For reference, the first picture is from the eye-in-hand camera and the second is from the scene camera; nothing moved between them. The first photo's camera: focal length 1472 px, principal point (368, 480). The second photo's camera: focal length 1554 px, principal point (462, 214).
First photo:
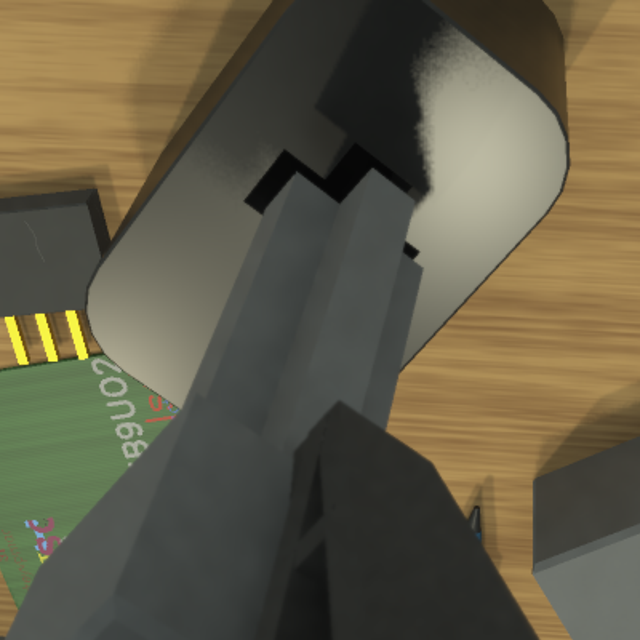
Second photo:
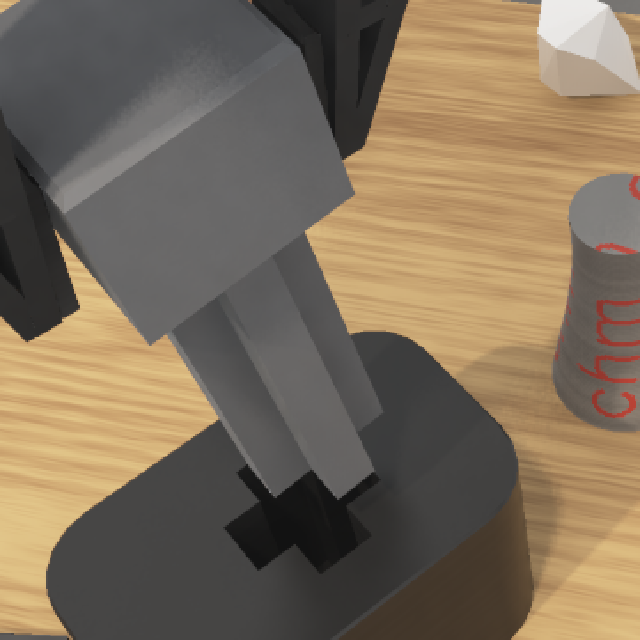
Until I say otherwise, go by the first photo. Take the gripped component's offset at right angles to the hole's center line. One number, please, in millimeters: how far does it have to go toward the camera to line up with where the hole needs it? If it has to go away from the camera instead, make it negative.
-4 mm
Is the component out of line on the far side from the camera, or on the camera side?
On the camera side, 4 mm.
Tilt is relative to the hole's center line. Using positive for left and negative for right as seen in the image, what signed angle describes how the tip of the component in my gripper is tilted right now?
-2°
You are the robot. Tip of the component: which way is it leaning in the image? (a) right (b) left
a
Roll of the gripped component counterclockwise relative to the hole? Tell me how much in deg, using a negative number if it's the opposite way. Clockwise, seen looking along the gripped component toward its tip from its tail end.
-1
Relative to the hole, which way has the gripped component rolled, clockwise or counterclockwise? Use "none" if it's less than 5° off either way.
none
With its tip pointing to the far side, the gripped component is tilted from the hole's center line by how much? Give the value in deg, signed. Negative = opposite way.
-6
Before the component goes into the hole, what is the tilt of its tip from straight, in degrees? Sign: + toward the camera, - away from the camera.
+6°
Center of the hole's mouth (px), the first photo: (332, 226)
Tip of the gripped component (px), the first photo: (345, 238)
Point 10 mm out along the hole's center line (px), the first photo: (322, 261)
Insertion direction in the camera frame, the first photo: [0.09, -0.55, 0.83]
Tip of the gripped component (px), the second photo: (316, 439)
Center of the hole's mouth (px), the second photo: (302, 503)
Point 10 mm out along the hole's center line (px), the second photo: (290, 467)
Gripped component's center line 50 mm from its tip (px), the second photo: (206, 231)
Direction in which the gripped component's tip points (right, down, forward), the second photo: [0.16, 0.57, 0.81]
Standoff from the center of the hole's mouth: 12 mm
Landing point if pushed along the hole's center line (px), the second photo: (330, 482)
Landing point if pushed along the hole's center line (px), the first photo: (355, 198)
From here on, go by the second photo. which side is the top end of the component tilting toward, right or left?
left
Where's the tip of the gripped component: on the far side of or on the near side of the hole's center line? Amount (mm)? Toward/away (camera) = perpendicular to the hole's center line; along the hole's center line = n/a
Far side, 2 mm
